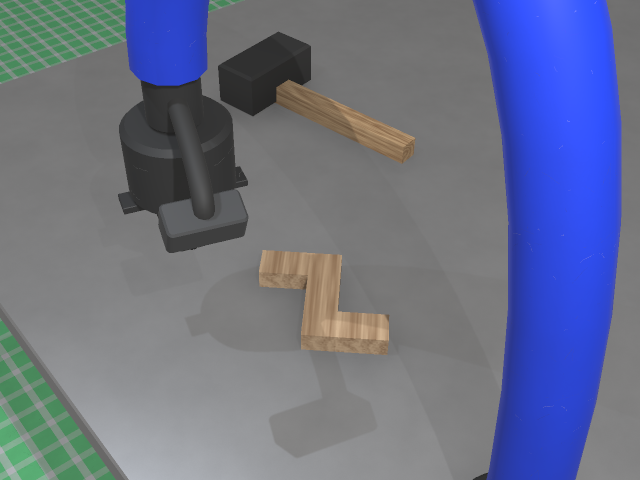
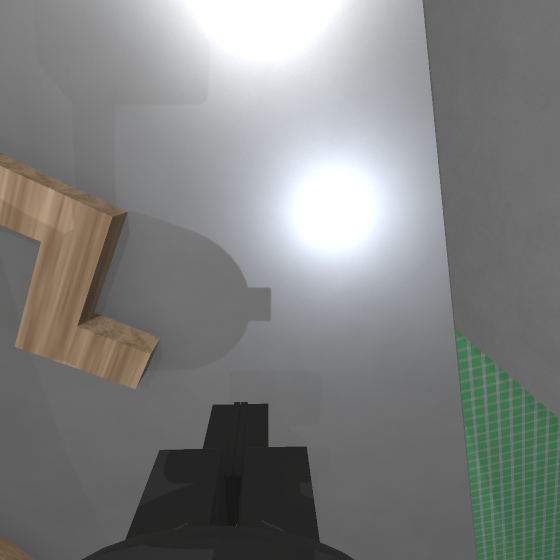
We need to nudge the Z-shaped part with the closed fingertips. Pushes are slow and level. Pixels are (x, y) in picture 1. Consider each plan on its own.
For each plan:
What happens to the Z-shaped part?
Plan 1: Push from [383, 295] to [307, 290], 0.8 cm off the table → It slides, and turns counterclockwise by about 25° (seen from above).
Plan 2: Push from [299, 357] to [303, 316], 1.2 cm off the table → It slides, and turns clockwise by about 10° (seen from above).
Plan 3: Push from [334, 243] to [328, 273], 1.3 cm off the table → It slides along with almost no turn.
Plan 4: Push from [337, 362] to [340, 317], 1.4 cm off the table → It slides, and turns counterclockwise by about 15° (seen from above).
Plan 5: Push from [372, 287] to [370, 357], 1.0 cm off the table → It slides, and turns clockwise by about 35° (seen from above).
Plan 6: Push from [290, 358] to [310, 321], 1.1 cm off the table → It slides along with almost no turn.
